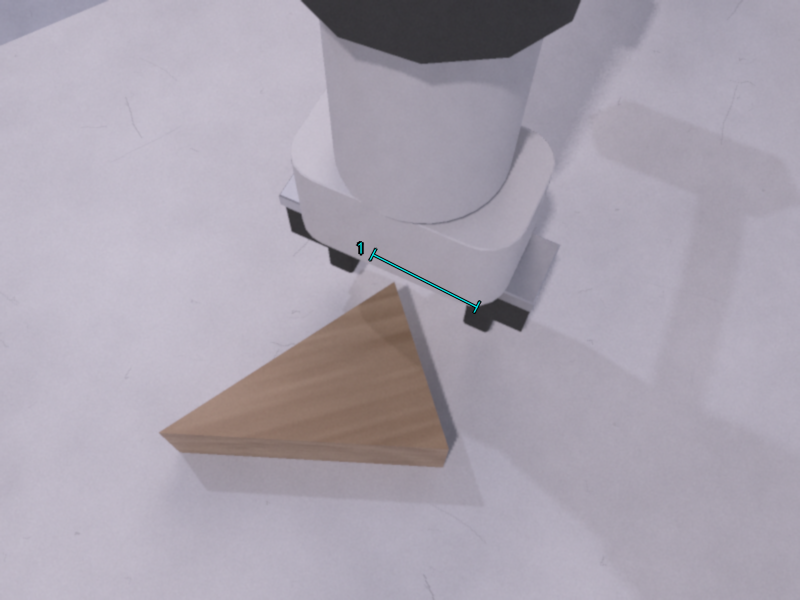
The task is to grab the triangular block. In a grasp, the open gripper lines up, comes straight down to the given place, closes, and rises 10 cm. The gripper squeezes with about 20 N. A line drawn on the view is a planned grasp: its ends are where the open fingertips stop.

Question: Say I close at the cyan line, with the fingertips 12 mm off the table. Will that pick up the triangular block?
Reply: No
